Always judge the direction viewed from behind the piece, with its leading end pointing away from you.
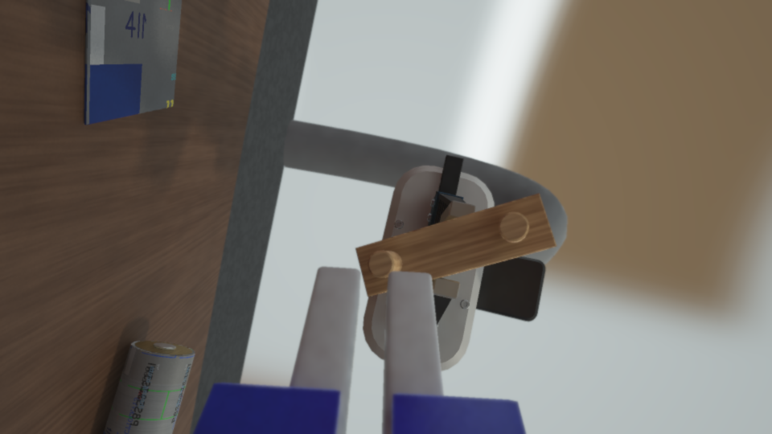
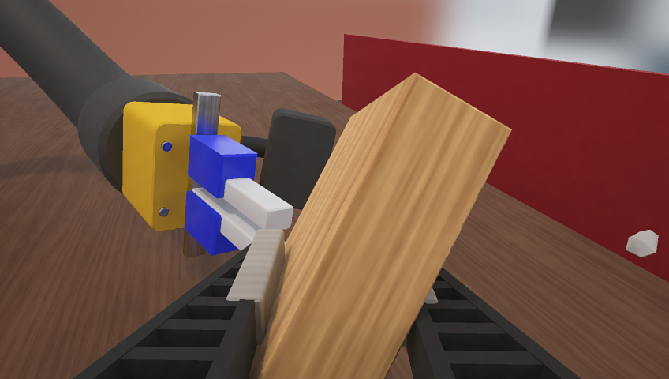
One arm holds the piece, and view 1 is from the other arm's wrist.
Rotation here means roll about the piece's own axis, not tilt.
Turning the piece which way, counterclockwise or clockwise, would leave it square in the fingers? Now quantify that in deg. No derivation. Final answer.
counterclockwise, 27°
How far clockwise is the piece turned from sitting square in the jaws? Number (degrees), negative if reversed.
27
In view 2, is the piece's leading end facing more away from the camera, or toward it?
away
